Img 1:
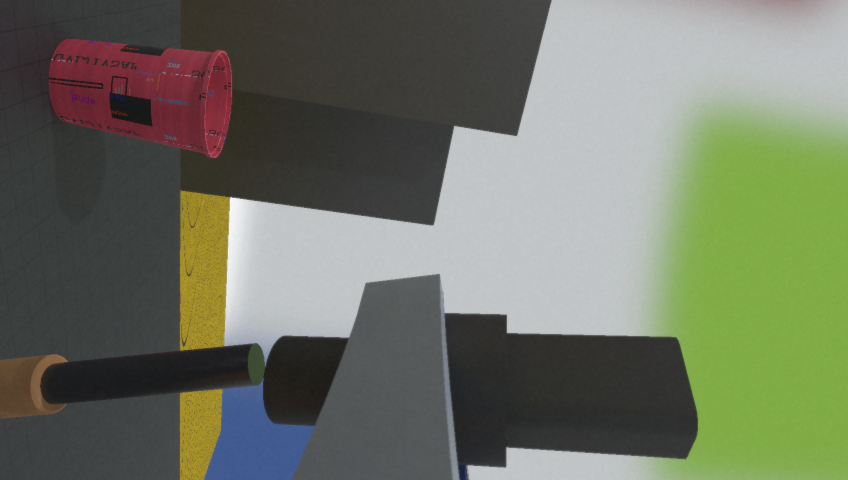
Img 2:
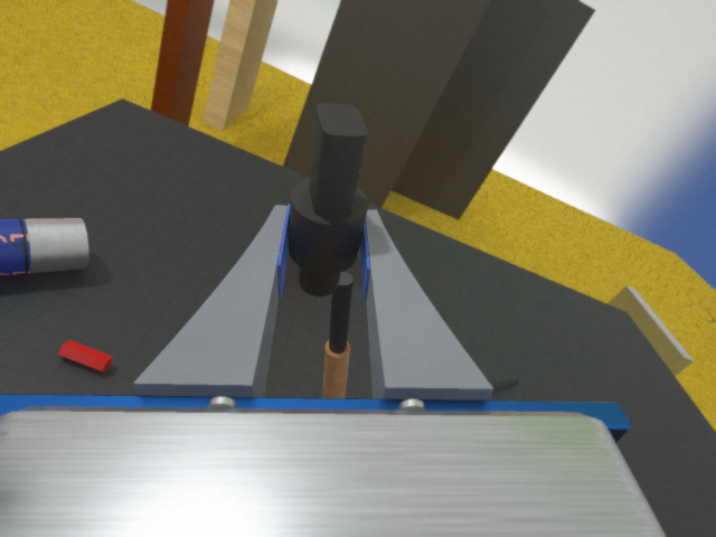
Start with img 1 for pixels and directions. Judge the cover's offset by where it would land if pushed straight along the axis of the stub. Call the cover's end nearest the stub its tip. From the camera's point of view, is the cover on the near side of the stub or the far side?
The near side.
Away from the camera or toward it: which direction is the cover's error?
Toward the camera.
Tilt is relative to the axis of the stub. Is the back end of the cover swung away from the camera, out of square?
No
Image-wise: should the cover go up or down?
Up
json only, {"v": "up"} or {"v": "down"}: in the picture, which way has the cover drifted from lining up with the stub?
{"v": "down"}
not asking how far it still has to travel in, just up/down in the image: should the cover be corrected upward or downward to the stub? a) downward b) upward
b
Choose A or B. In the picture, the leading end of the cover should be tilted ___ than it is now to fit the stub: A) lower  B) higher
A
